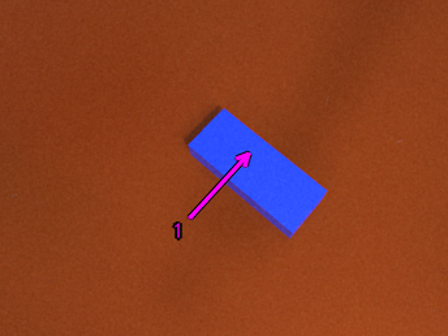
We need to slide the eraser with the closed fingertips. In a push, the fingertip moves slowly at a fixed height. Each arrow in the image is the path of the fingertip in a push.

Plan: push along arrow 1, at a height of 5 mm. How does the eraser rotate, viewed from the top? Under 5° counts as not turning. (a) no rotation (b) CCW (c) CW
c
